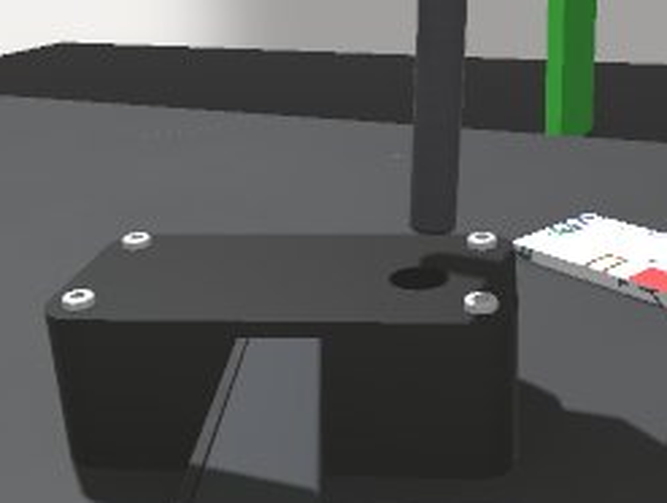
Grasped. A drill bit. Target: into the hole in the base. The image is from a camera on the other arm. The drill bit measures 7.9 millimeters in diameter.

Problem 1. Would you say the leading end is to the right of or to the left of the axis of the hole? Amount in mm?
Right, 2.4 mm
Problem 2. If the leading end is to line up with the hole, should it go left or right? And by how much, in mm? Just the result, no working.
Left, 2.4 mm
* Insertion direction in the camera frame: [0.04, 0.94, 0.35]
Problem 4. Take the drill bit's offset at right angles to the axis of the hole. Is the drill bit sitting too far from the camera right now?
Yes
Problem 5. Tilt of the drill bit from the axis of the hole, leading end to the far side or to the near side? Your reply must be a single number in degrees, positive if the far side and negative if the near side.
-9.3
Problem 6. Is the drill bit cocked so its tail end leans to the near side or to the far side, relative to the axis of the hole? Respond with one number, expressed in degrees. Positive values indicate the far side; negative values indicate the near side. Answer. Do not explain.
9.3
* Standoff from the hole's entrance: 4.7 mm
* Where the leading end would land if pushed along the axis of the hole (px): (432, 257)
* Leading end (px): (432, 231)
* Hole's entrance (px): (418, 278)
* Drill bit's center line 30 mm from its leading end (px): (440, 46)
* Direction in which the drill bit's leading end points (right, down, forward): [-0.03, 0.98, 0.19]
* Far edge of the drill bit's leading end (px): (431, 228)
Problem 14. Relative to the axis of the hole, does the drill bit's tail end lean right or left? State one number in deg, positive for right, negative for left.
3.9
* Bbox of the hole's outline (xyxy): [388, 266, 449, 290]
